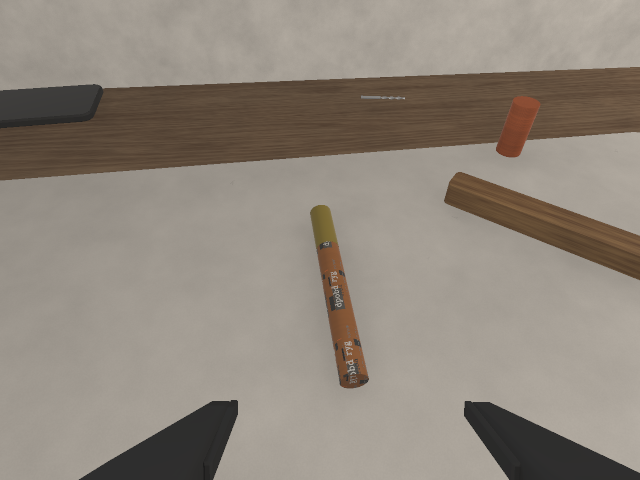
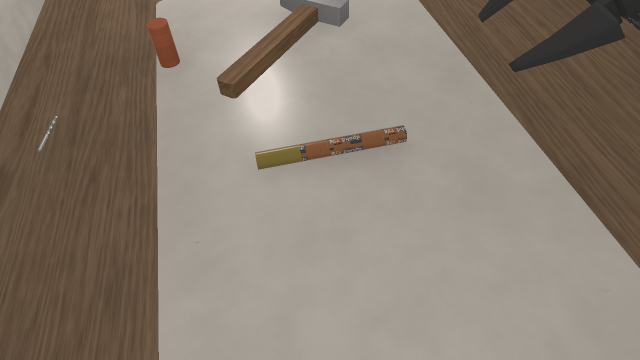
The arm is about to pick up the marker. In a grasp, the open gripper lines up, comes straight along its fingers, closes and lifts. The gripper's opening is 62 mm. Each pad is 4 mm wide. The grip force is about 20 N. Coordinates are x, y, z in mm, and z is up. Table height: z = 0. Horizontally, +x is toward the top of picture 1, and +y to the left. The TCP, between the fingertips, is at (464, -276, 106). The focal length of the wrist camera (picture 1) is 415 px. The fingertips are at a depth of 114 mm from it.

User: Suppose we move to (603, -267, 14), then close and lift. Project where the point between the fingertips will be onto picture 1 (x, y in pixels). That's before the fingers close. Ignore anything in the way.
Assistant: (317, 261)

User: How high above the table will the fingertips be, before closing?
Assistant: 14 mm

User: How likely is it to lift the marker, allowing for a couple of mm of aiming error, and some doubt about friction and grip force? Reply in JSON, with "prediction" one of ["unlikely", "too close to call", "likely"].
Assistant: {"prediction": "too close to call"}

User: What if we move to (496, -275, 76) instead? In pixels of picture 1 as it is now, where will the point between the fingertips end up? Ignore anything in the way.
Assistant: (338, 357)
